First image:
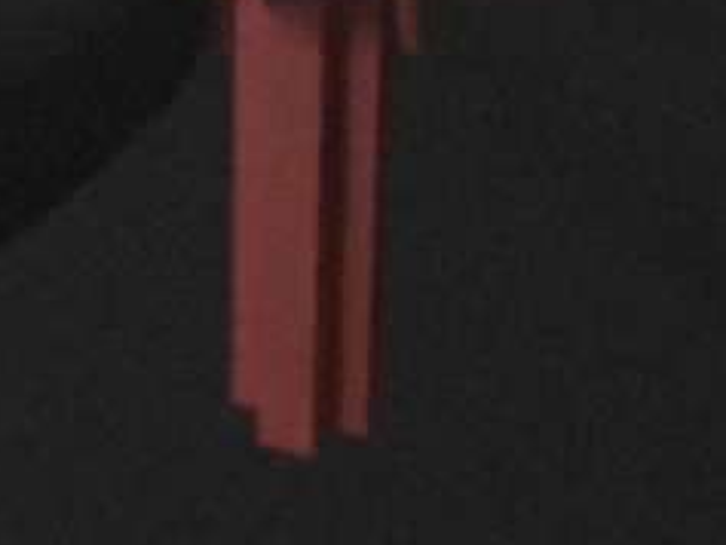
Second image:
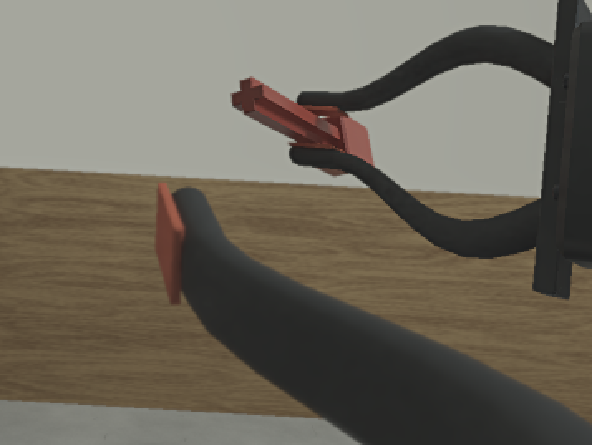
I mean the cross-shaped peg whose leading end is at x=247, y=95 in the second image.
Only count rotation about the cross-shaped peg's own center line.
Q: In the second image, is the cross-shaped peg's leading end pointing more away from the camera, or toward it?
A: Toward
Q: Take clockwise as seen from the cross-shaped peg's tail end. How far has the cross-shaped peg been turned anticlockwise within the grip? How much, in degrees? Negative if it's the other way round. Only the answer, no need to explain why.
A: -17.8
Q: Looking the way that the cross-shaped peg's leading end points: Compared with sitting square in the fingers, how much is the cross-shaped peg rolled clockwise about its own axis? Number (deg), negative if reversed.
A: 17.8
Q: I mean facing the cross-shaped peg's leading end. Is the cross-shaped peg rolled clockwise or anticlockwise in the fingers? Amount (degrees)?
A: Anticlockwise, 17.8 deg
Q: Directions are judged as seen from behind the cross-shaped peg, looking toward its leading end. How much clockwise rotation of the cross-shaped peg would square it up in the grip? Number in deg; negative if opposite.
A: -17.8
